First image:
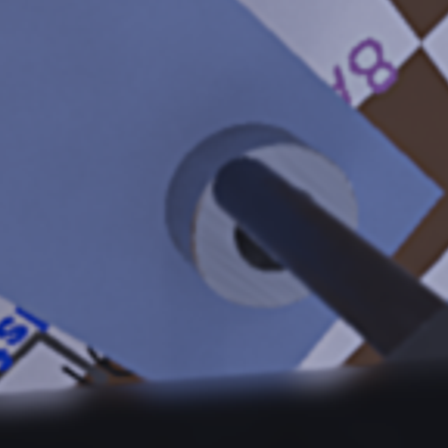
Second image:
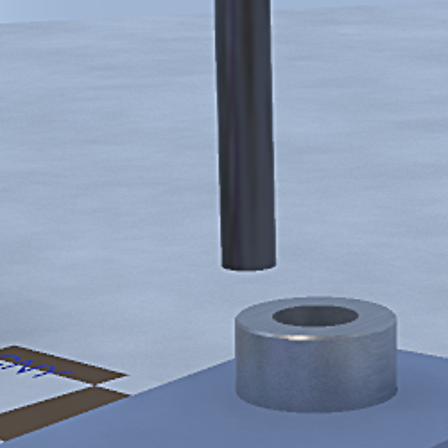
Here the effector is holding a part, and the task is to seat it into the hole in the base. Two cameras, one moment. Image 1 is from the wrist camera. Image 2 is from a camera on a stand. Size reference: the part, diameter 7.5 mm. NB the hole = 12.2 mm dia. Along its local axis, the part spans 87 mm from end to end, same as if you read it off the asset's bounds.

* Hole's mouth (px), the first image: (279, 229)
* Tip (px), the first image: (243, 187)
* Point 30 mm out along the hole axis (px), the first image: (385, 320)
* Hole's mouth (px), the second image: (315, 315)
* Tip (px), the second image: (248, 265)
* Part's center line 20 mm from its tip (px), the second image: (245, 118)
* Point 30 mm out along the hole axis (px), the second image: (312, 103)
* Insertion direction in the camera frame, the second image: [0.03, 0.97, 0.23]
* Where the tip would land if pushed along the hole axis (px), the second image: (250, 333)
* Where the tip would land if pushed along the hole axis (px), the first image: (215, 163)
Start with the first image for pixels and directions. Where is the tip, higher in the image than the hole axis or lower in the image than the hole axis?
Higher
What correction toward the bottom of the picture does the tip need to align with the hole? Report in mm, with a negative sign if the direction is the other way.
11
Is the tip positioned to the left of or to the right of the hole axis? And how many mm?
7 mm left
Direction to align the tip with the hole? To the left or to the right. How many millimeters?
7 mm right
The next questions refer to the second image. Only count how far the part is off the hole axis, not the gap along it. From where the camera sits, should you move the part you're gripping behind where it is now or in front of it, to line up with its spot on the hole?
Behind
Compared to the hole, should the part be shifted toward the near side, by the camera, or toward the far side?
Toward the far side, 9 mm.
